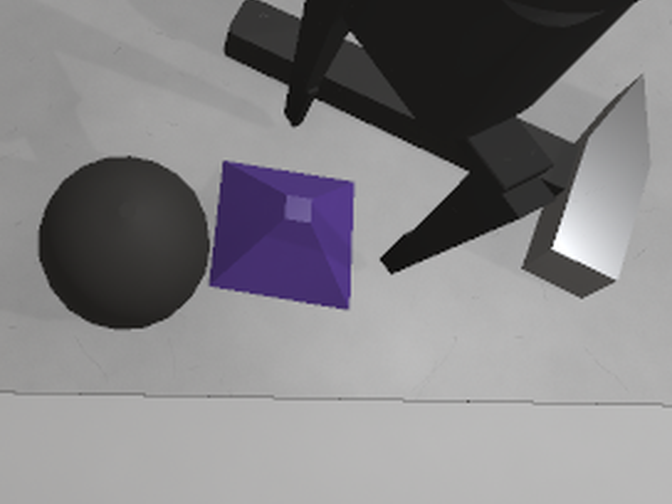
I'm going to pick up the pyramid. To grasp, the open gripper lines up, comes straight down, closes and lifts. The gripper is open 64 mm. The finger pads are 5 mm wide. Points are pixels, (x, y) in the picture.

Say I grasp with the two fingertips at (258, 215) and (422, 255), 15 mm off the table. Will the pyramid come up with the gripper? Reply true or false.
false
